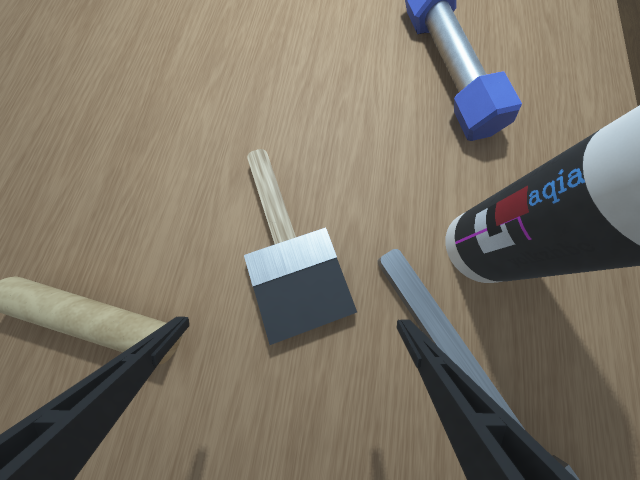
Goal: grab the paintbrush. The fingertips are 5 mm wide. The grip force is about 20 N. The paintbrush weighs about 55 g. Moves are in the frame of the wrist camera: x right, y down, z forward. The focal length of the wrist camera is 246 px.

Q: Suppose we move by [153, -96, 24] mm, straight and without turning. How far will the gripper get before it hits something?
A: About 85 mm

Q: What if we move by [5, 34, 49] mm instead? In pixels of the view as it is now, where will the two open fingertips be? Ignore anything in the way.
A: [236, 348] and [380, 350]
